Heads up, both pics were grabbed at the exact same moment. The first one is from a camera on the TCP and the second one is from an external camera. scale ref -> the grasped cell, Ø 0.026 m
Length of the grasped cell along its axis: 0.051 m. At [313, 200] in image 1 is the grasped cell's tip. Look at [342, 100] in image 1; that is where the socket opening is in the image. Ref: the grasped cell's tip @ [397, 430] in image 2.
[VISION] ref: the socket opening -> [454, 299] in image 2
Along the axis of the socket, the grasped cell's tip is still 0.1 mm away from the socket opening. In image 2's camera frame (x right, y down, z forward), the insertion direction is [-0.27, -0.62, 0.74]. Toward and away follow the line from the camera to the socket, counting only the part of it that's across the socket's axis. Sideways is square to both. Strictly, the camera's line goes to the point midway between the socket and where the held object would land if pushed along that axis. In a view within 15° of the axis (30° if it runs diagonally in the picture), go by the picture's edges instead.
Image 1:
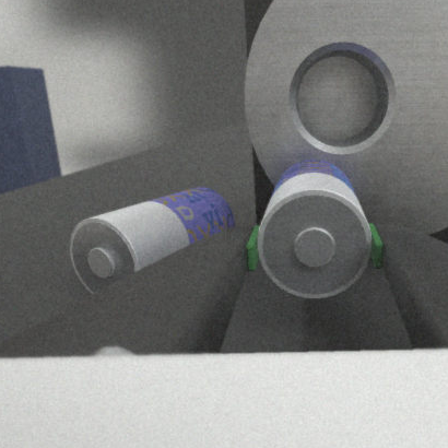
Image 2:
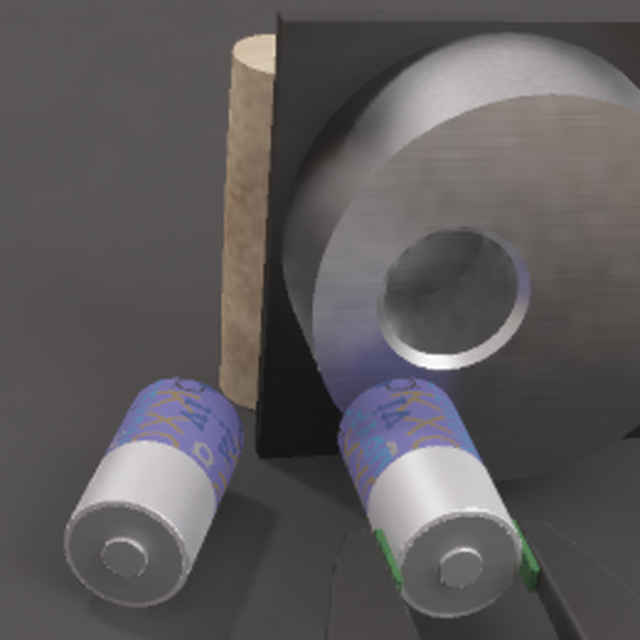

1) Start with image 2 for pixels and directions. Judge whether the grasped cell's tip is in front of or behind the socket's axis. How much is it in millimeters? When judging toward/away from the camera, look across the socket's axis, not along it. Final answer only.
behind, 22.6 mm

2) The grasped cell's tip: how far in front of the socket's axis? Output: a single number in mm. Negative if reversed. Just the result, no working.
-22.6

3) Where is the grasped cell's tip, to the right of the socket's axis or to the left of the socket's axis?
left

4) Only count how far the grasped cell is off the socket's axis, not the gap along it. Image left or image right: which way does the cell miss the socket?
Image left

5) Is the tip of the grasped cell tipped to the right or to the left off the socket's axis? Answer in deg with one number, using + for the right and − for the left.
0
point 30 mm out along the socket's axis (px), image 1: [349, 101]
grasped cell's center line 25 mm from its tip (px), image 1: [314, 219]
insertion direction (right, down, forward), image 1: [-0.01, -0.30, 0.95]
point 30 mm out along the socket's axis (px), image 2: [494, 373]
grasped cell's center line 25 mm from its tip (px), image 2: [427, 494]
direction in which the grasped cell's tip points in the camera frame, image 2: [-0.27, -0.62, 0.74]
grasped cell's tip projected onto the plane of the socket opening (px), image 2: [397, 429]
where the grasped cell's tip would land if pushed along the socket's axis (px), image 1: [313, 199]
